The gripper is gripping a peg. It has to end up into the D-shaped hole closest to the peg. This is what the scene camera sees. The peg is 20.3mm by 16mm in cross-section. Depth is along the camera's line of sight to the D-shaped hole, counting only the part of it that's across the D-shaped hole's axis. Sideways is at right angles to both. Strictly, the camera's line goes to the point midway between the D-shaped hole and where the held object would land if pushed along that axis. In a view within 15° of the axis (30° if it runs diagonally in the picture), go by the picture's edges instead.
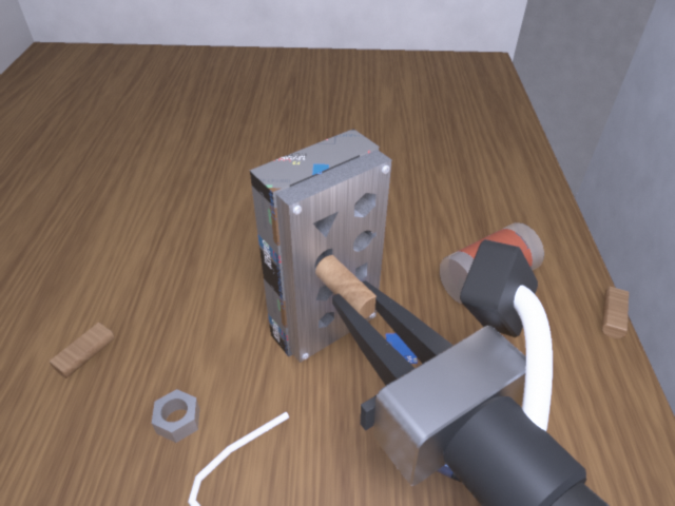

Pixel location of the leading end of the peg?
(326, 265)
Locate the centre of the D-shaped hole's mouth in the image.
(326, 260)
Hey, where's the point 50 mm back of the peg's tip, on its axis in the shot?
(368, 307)
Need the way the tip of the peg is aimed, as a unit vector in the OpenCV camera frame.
[-0.60, -0.57, 0.56]
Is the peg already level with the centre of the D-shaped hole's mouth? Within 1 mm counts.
yes
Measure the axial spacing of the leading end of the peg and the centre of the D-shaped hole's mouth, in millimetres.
0.2 mm
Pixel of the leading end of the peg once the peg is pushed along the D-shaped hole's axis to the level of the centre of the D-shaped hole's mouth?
(325, 265)
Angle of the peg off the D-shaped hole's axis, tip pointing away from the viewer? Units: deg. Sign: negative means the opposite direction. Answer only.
0
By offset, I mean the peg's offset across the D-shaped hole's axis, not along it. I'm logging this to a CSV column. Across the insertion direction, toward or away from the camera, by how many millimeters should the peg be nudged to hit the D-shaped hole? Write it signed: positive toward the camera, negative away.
5.0
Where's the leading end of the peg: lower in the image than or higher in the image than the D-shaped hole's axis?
lower
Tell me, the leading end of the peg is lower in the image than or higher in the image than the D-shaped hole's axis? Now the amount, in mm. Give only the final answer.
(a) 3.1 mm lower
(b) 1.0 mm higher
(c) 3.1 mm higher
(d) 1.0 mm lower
a
